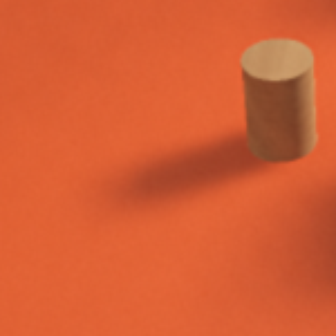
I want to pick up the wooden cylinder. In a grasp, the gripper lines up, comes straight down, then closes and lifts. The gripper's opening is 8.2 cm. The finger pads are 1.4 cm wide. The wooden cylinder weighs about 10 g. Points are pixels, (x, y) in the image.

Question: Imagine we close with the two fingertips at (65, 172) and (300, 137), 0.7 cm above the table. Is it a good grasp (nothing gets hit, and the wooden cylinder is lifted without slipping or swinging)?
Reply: No
